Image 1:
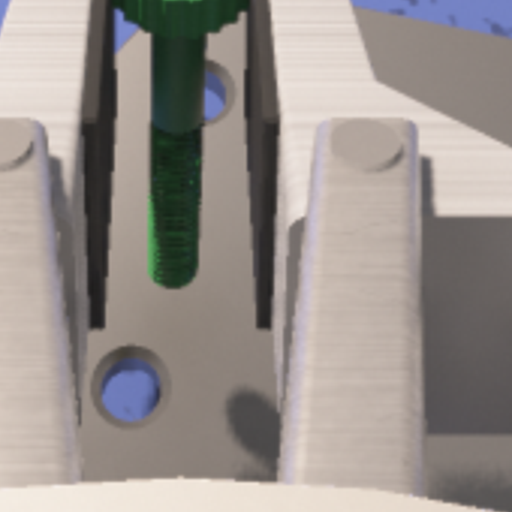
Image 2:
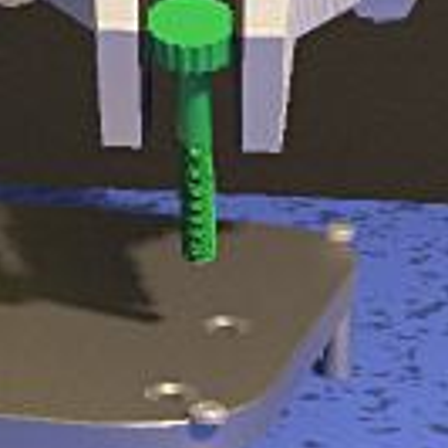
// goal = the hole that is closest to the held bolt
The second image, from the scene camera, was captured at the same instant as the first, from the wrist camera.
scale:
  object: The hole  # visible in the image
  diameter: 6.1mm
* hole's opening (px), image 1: (131, 386)
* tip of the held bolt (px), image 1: (172, 270)
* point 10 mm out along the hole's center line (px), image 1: (129, 362)
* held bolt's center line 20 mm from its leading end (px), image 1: (177, 118)
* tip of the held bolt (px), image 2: (198, 252)
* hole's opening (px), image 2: (228, 325)
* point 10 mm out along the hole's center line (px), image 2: (227, 259)
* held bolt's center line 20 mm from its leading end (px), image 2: (194, 137)
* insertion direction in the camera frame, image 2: [-0.05, 0.89, 0.45]
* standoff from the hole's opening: 13 mm
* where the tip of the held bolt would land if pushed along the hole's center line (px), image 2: (199, 341)
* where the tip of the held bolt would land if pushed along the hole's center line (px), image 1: (171, 307)

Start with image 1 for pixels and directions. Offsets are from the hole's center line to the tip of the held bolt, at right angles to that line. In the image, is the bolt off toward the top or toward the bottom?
Top

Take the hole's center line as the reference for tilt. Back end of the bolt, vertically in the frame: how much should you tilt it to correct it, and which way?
24°, down

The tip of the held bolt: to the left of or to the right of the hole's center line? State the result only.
right

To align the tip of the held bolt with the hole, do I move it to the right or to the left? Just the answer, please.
left
